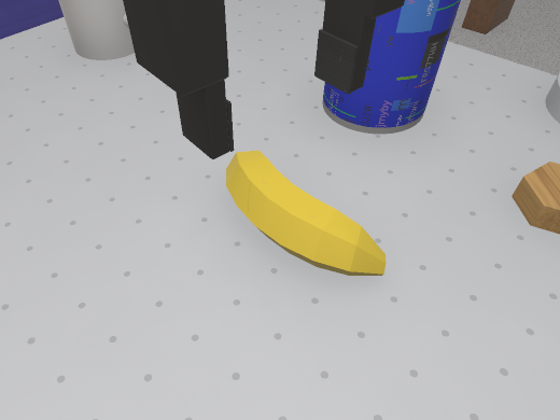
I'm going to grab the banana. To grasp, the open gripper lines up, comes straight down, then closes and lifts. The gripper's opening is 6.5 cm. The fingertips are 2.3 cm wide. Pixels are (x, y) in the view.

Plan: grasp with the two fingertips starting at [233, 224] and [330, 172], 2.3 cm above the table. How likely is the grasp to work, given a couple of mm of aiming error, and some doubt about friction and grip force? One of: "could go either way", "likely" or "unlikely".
could go either way
